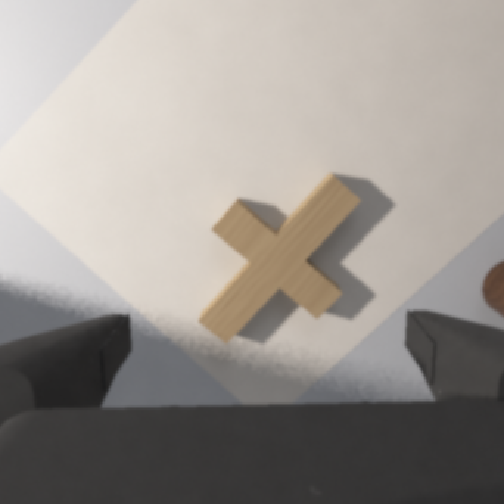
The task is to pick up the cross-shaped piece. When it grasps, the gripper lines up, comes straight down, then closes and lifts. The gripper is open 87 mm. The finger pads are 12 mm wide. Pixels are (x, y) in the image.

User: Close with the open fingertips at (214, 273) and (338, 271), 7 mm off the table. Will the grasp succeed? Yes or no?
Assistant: Yes
